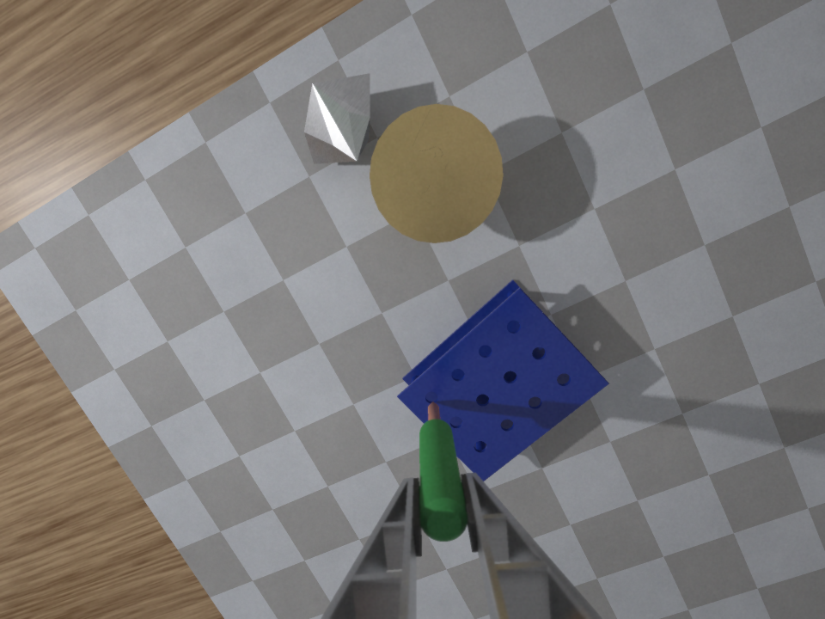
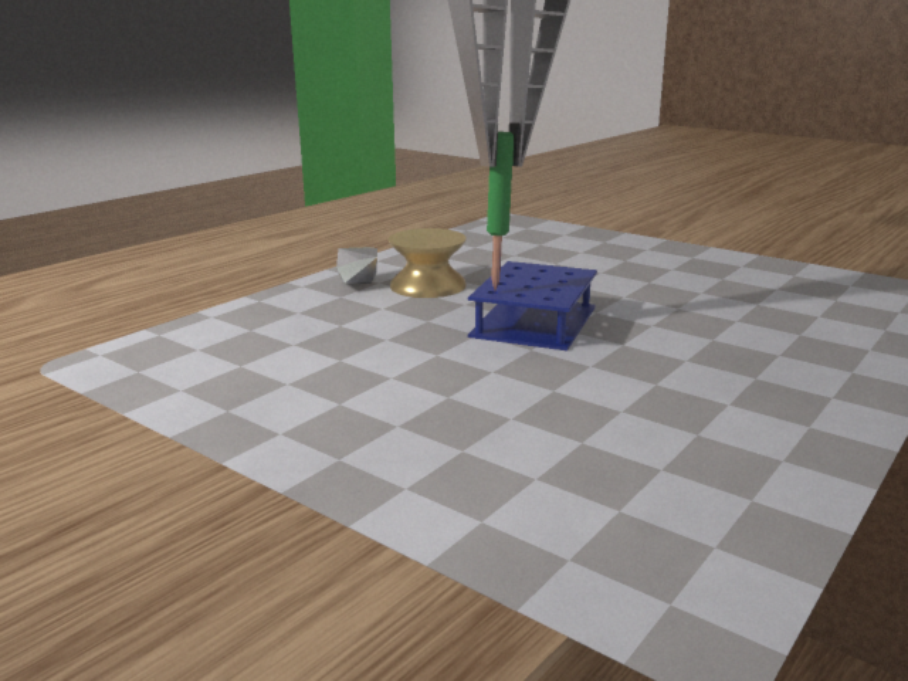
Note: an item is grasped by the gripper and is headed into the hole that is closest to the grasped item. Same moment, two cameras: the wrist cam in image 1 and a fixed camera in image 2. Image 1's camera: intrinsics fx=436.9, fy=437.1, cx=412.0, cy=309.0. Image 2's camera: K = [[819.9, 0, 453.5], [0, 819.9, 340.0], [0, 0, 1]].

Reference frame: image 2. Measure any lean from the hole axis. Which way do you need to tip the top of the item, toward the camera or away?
toward
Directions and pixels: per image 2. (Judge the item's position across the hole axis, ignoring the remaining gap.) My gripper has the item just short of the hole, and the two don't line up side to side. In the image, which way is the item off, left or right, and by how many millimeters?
Right, 1.5 mm
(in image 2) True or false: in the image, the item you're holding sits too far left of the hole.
False
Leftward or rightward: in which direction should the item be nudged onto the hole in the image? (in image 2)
Leftward
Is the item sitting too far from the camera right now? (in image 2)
No
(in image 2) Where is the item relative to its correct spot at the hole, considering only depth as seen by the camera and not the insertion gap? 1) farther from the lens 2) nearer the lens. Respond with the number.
2
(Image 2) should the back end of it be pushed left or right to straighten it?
left
